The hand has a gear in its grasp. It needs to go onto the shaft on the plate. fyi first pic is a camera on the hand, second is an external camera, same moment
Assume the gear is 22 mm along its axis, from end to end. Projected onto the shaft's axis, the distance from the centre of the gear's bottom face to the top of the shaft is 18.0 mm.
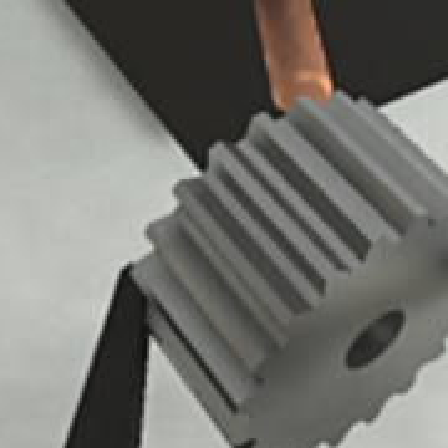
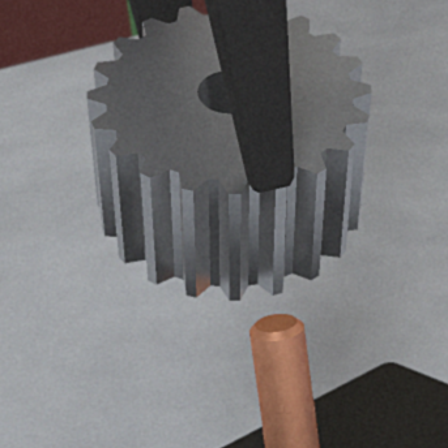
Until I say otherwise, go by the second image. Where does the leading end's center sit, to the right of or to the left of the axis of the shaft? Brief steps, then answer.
Leading end at (230, 199), shaft at (275, 322)
Gap along the axis ≈ 18.0 mm
Pushed straight on, it lands at (245, 308)
Its miss has a component of 28.2 px to the left
Scale that way ≈ 6.59 px/mm
Offset = 28.2 / 6.59 = 4.3 mm
=> left
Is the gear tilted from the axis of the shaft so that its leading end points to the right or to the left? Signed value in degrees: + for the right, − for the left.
-6
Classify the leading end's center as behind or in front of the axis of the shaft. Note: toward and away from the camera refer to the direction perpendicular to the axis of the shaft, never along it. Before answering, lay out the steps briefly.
The second image: leading end at (230, 199), shaft at (275, 322)
The first image: leading end at (267, 218), shaft at (303, 97)
Let g be the gap along the axis, d the offset away from the second image's camera, and s the offset to the right in the second image
s ≈ -4.3 mm
In the second image it looks 19.2 mm out along the axis: 0.9 g + 0.43 d = 19.2
In the first image it looks -7.9 mm across the axis (right is positive): -0.92 d + 0.39 s = -7.9
Solving: g = 18.1 mm, d = 6.8 mm
=> behind
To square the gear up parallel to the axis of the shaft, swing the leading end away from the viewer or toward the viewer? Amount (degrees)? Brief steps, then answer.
If it were straight, the gear would be seen about 70° from end-on
It's seen about 44° from end-on
Its tail end leans 70 - 44 = 26° toward the viewer, so its leading end points away from the viewer
=> 26° toward
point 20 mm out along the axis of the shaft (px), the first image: (329, 209)
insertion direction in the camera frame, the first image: [-0.19, -0.64, 0.75]
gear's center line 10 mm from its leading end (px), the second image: (230, 151)
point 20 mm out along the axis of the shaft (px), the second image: (259, 198)
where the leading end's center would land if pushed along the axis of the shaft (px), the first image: (249, 116)
